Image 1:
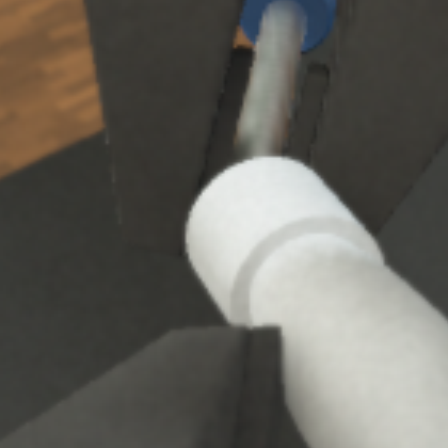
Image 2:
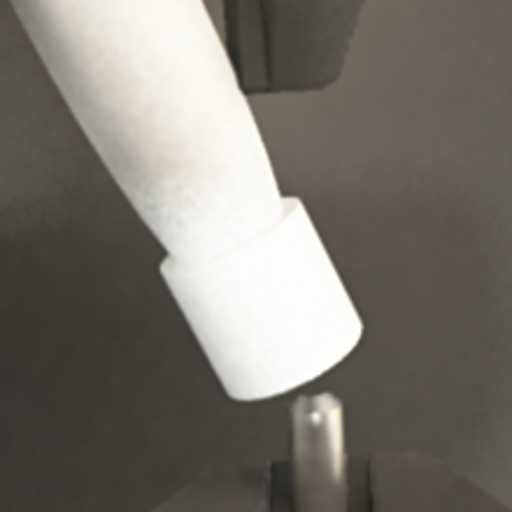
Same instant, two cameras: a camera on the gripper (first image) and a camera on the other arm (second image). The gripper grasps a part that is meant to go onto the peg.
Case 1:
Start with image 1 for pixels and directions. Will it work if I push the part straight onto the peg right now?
Not yet. Tilt the part's rear end 22° to the left and 7° further from the camera, pivoting on its leading end. Move the part 1 mm to the left and 4 mm further from the camera. Then push it straight on.
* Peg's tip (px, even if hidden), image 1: (240, 238)
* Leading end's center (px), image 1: (259, 225)
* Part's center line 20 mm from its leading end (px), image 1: (344, 337)
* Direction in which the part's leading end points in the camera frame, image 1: [-0.46, -0.30, 0.84]
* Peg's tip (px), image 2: (312, 392)
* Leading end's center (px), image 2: (295, 359)
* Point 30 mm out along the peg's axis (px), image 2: (290, 50)
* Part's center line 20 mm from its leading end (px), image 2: (186, 150)
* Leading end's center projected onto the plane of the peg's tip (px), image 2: (298, 405)
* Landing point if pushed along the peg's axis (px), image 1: (263, 202)

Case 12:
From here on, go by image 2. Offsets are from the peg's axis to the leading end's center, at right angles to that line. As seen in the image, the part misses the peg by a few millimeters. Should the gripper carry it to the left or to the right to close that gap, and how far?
To the right, 1 mm

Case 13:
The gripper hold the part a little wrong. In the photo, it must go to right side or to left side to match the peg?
Right side
